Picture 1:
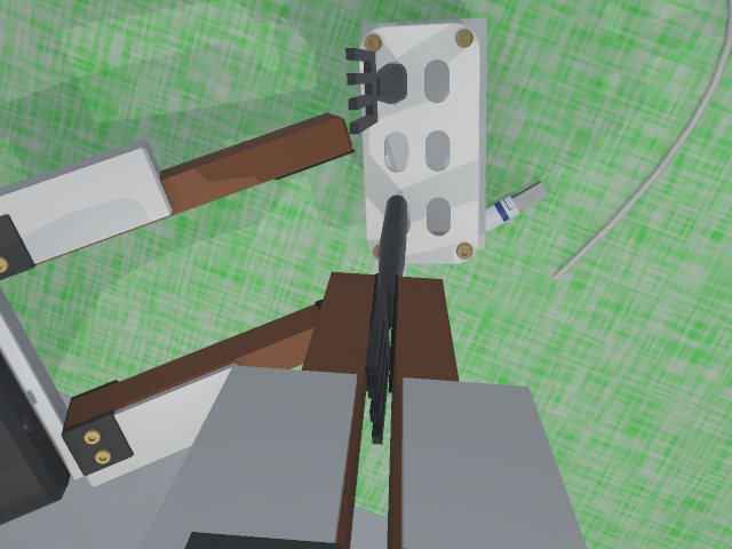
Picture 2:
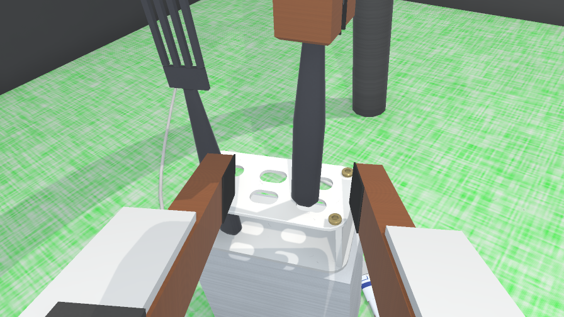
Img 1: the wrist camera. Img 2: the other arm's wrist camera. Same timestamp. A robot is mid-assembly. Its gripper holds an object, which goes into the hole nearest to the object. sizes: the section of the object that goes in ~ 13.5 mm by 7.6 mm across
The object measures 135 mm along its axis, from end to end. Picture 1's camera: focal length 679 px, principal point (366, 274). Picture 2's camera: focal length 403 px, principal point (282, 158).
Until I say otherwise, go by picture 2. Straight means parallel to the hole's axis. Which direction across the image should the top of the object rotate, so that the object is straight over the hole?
Left
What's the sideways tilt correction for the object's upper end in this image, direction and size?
Left, 6°
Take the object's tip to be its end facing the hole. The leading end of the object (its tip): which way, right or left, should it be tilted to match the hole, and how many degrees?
Right, 6°
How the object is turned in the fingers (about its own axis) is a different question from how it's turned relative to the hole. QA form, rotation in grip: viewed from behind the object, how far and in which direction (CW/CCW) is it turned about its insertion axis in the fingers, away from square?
8° CCW
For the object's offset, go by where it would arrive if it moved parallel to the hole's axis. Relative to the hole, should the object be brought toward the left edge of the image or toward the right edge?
It should be brought toward the right edge.
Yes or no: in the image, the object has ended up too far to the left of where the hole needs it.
Yes
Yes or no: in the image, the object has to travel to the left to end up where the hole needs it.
No
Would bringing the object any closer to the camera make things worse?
No
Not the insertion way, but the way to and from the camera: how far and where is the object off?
0.8 mm too far from the camera
